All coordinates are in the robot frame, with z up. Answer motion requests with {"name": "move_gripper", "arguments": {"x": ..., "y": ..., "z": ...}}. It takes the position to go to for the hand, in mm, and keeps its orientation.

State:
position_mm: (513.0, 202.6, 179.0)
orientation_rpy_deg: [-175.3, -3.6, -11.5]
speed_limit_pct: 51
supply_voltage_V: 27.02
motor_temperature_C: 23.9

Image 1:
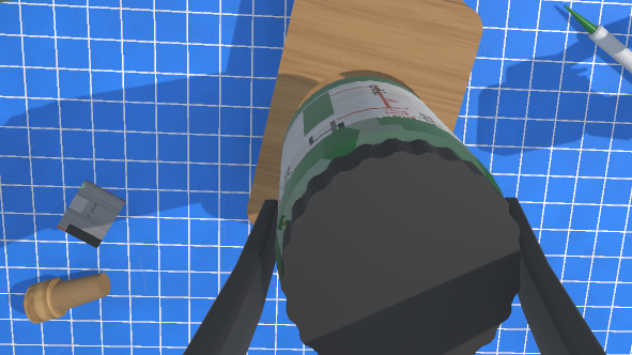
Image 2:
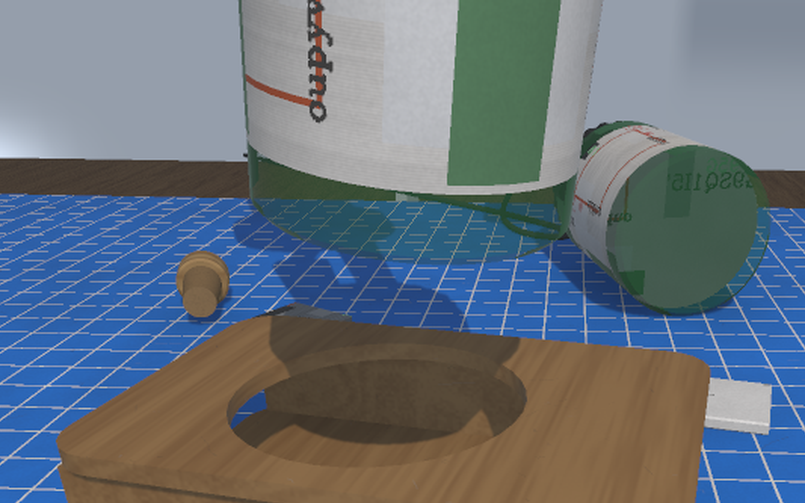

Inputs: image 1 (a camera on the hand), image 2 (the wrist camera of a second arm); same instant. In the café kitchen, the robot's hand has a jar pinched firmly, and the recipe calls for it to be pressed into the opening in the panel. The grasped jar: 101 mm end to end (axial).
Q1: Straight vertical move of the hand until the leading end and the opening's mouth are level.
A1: {"name": "move_gripper", "arguments": {"x": 513.0, "y": 202.6, "z": 136.9}}
